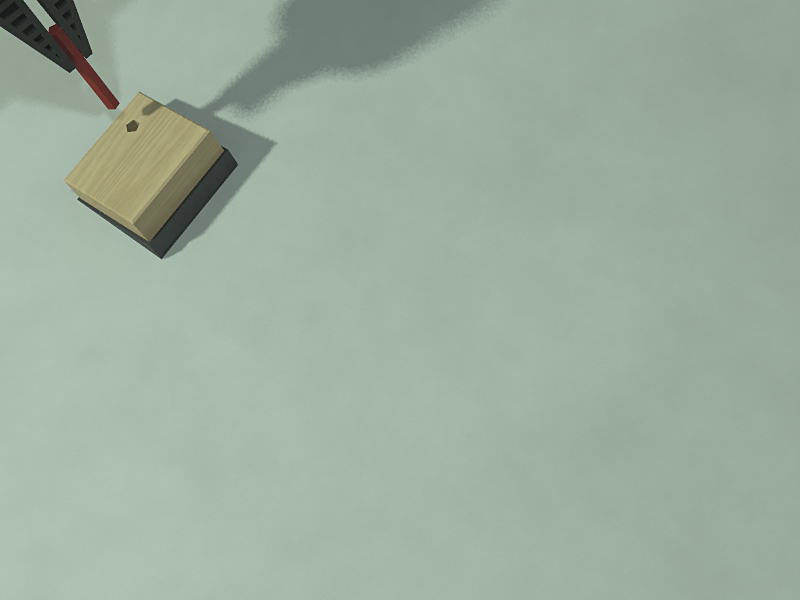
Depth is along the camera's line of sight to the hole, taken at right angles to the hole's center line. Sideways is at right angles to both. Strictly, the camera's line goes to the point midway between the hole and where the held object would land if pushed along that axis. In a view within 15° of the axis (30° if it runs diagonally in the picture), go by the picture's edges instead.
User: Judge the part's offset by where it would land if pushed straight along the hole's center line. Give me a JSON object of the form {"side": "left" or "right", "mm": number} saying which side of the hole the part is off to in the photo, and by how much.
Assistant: {"side": "left", "mm": 0.8}

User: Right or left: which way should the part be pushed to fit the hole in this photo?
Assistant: It should be pushed to the right.

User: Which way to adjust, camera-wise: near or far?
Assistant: Near.

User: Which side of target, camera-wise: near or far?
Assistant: Far.

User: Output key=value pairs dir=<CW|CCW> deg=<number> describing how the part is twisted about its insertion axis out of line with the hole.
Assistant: dir=CW deg=11

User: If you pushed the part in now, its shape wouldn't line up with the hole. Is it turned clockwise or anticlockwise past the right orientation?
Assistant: It's turned clockwise past it.
